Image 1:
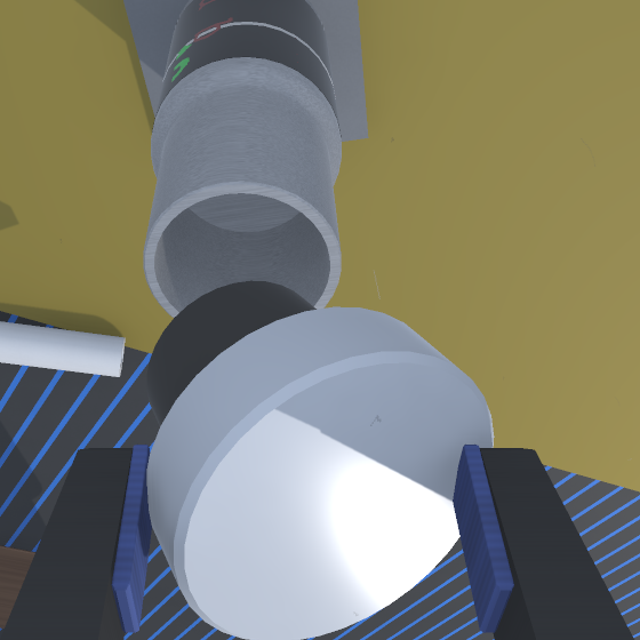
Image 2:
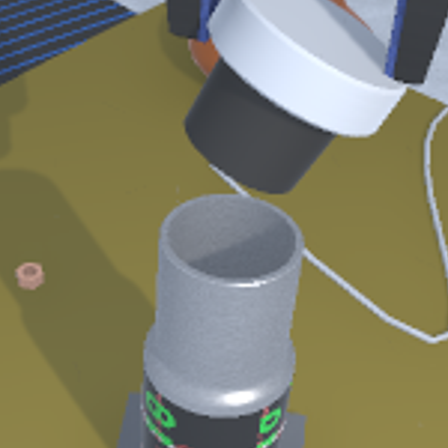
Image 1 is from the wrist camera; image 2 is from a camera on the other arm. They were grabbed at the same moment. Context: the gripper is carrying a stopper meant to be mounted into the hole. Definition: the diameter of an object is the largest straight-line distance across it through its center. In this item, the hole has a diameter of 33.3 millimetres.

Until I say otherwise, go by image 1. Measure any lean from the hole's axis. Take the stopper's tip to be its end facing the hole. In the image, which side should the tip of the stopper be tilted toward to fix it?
Right
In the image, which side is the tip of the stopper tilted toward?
Left
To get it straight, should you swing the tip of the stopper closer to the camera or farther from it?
closer
